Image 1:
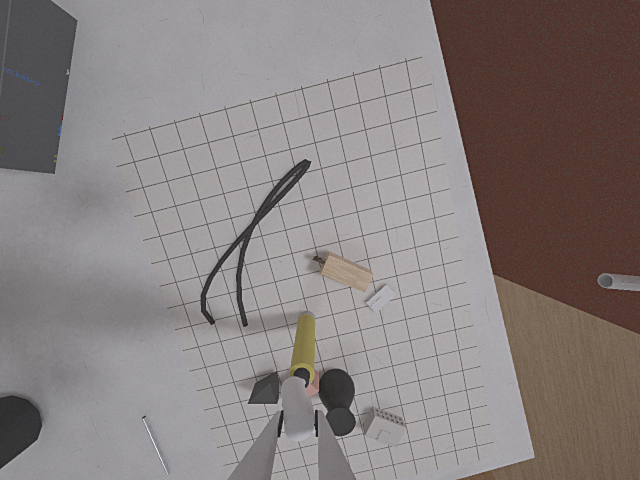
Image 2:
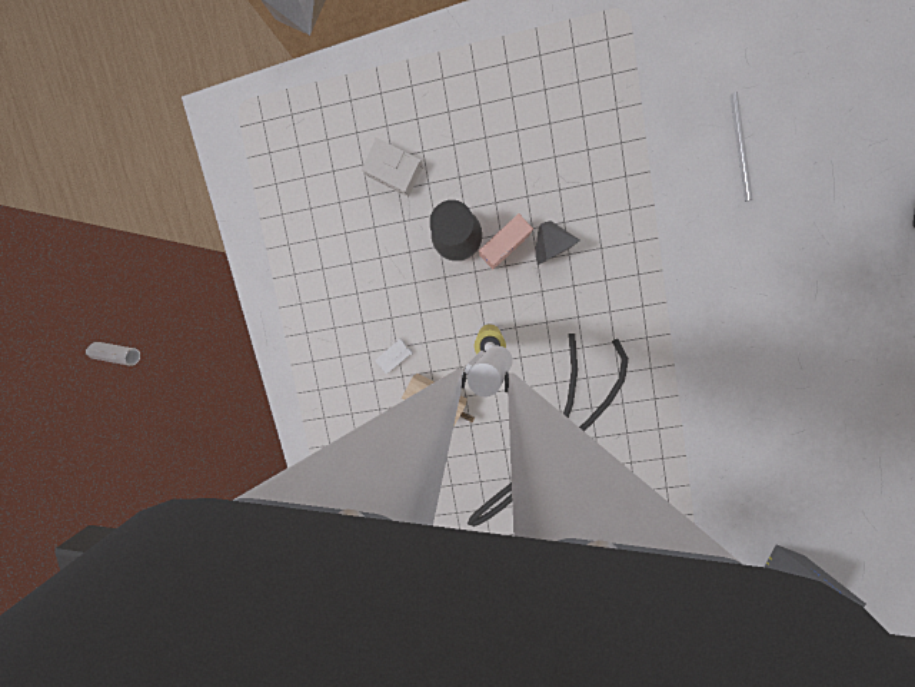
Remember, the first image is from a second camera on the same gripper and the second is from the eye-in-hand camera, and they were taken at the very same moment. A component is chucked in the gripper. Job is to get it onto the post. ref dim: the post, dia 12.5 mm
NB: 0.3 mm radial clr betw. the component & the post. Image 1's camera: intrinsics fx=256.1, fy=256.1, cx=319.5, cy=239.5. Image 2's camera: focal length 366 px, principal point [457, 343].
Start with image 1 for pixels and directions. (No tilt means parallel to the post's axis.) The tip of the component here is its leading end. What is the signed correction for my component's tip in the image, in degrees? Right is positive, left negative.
10°
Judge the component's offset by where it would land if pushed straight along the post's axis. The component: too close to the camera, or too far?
Too close
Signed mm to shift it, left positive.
-5.3 mm
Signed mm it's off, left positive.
5.3 mm
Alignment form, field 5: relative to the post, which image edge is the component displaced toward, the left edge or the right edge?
Left edge
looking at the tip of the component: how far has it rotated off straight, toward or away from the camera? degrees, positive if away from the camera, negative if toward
+9°
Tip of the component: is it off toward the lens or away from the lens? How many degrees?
Away from the lens, 9°
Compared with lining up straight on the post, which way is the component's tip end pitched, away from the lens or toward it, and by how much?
Away from the lens, 9°
